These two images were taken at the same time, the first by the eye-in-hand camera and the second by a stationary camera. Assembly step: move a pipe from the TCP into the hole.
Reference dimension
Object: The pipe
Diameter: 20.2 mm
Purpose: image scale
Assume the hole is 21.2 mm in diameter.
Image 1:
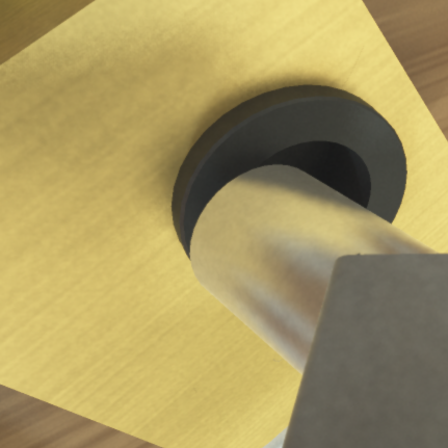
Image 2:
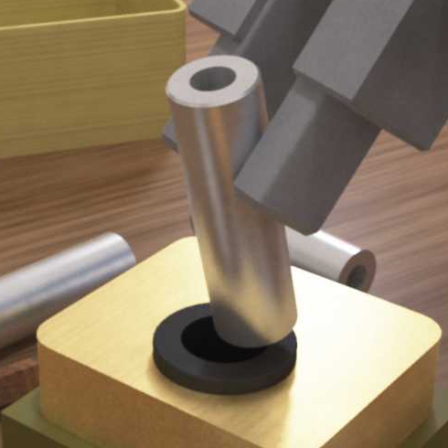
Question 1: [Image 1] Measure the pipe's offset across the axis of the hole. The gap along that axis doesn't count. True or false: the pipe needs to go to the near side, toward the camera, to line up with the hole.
False
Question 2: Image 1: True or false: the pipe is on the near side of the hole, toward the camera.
True
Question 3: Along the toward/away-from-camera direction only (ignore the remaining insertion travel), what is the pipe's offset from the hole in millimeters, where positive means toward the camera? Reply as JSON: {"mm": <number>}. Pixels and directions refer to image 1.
{"mm": 3.2}
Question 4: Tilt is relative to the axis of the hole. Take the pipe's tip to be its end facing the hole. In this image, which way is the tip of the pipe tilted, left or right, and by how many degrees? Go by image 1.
Left, 13 degrees
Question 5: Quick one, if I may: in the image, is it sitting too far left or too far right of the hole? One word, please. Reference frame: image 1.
left
